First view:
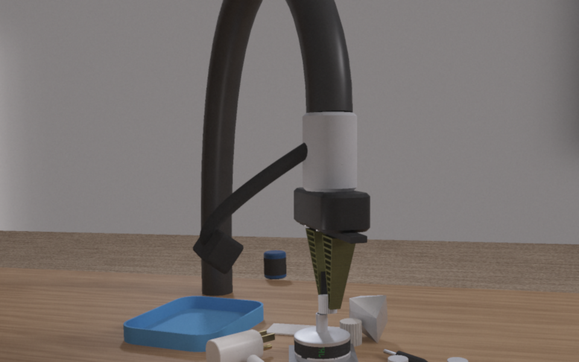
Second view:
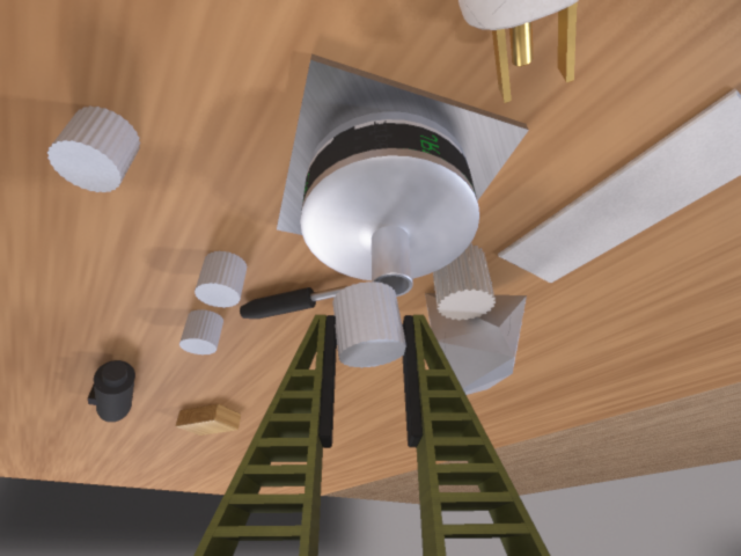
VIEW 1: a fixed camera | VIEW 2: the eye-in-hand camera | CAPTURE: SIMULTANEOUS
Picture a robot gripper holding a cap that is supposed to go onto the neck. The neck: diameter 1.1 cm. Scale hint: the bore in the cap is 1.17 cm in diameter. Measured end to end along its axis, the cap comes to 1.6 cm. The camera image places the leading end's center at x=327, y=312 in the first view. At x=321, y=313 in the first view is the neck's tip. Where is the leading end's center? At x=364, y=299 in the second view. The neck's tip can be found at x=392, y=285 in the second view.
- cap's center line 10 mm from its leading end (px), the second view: x=369, y=332
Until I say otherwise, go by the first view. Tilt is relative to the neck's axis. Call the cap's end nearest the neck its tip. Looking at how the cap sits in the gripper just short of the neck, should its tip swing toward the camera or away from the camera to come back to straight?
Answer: Its tip should swing 8.1° away from the camera.
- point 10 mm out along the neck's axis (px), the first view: x=321, y=302
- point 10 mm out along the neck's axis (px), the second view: x=394, y=318
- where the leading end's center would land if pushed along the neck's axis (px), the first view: x=327, y=314
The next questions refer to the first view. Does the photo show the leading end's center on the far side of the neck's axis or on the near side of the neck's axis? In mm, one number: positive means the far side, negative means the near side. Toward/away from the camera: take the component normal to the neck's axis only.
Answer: -5.9
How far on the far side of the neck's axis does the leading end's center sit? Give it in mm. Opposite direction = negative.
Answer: -5.9
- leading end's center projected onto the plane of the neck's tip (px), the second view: x=364, y=292
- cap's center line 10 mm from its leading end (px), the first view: x=327, y=301
